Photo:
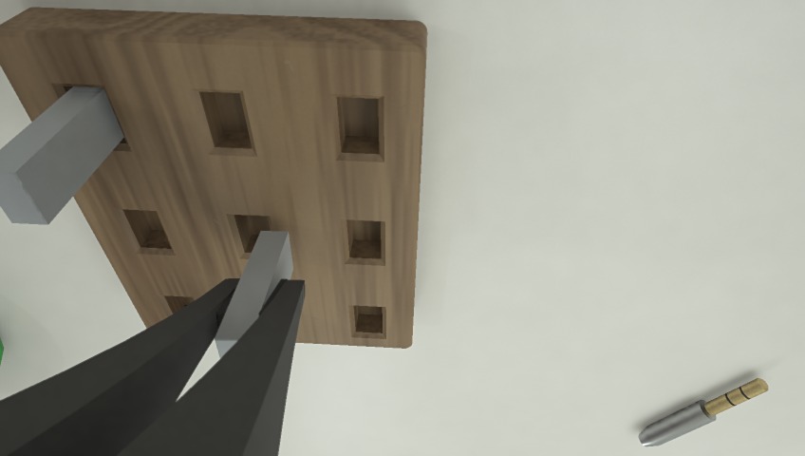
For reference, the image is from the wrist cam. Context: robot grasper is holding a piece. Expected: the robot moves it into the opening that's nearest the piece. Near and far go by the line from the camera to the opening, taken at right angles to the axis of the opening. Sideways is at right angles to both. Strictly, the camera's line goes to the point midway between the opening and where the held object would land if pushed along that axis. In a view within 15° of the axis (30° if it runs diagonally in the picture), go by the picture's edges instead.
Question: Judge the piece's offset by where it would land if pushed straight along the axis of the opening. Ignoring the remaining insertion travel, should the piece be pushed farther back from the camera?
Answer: Yes.

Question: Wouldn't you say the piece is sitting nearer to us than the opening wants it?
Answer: Yes

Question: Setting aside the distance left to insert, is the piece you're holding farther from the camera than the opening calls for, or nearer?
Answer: Nearer

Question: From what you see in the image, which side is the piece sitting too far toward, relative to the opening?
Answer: The right

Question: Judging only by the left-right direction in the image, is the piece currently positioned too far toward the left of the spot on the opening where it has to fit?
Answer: No

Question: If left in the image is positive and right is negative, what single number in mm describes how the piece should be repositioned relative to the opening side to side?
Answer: +8.2 mm

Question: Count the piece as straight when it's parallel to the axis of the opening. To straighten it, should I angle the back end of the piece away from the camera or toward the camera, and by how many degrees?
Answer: Away from the camera, 8 degrees
